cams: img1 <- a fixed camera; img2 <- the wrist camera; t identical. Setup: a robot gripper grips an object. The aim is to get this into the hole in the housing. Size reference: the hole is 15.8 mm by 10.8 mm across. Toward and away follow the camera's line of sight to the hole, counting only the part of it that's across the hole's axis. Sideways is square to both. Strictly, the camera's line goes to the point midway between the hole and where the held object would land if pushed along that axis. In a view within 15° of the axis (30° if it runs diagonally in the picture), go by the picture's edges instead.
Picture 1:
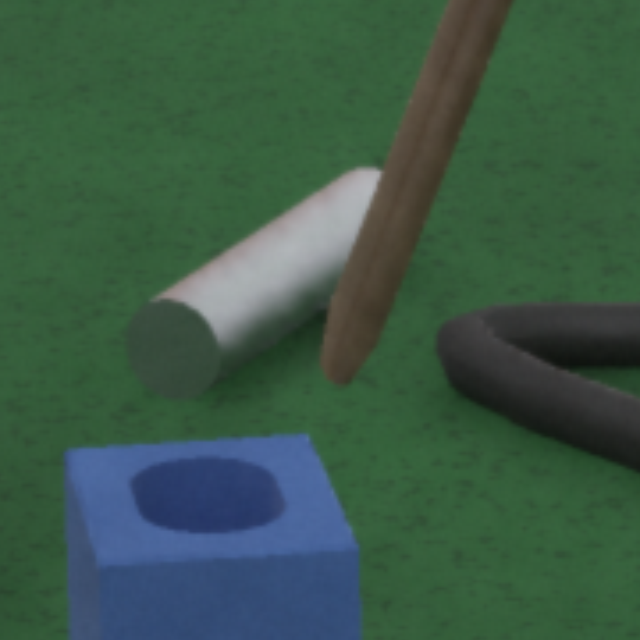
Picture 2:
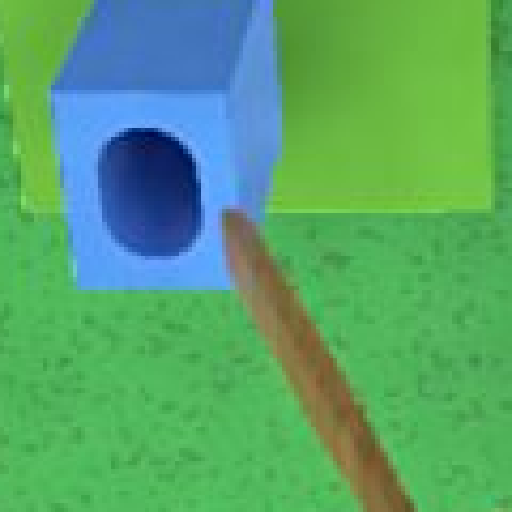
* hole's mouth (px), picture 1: (207, 494)
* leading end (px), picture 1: (334, 374)
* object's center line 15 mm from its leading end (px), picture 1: (408, 186)
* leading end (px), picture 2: (229, 228)
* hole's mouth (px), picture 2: (150, 194)
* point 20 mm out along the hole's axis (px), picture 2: (117, 287)
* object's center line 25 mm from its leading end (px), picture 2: (296, 346)
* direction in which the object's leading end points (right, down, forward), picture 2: [-0.39, -0.49, 0.78]
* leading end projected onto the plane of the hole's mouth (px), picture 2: (239, 190)
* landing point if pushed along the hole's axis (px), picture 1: (335, 484)

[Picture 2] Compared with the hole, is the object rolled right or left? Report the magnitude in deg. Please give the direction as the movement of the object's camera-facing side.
0°

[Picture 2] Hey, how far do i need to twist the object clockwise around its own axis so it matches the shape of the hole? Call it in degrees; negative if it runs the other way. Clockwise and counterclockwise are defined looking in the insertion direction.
0

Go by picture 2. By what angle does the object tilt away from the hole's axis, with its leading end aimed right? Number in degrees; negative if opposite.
-20

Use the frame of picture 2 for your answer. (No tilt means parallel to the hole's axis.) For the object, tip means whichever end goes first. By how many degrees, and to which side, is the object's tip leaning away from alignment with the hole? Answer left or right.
20 degrees, left

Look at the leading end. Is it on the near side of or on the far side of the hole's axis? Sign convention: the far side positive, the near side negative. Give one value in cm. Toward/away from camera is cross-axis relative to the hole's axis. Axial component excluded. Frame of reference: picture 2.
-0.37

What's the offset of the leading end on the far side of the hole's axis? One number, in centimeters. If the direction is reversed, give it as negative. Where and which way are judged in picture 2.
-0.37

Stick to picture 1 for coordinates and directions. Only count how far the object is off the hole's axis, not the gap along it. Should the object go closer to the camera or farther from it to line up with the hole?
Closer
